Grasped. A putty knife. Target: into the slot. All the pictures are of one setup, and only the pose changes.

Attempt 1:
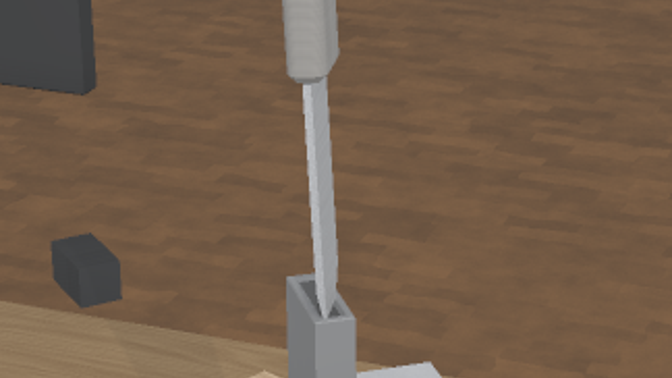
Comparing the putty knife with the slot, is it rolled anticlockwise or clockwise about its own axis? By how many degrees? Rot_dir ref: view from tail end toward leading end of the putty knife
clockwise, 25°

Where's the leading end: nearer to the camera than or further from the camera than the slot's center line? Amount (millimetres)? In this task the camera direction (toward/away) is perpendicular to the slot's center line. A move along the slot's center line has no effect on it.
nearer, 7.5 mm
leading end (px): (329, 308)

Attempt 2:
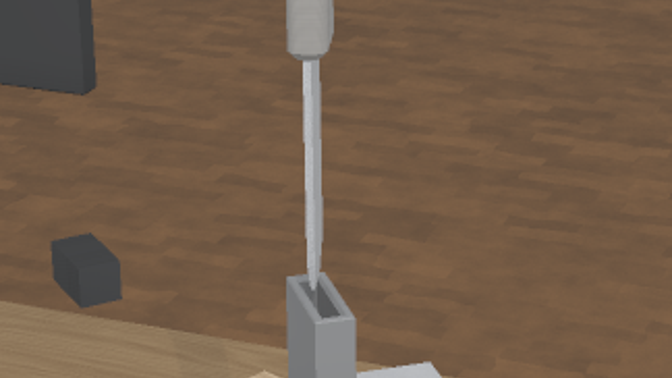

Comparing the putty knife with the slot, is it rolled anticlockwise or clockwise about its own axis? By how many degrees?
clockwise, 21°

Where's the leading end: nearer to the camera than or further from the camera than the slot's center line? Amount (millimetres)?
further, 3.5 mm
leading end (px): (315, 279)

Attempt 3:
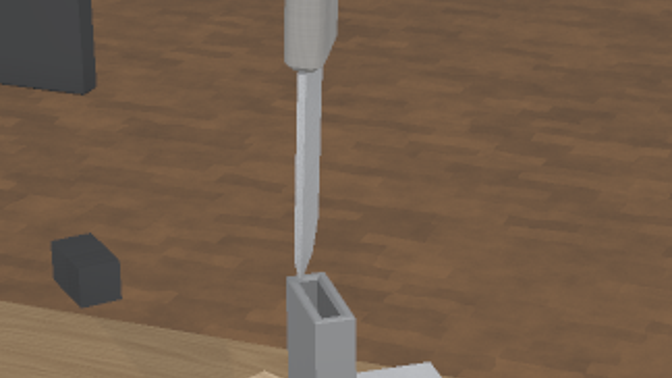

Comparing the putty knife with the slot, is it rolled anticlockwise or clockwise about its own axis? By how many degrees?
clockwise, 27°

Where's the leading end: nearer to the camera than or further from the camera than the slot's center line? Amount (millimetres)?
further, 11.5 mm
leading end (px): (305, 264)

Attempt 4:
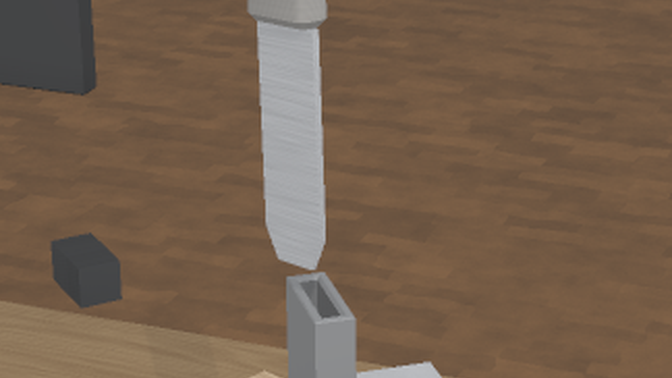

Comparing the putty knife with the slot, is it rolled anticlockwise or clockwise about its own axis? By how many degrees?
anticlockwise, 27°

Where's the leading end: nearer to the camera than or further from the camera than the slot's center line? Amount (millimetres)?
nearer, 1.1 mm
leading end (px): (296, 264)
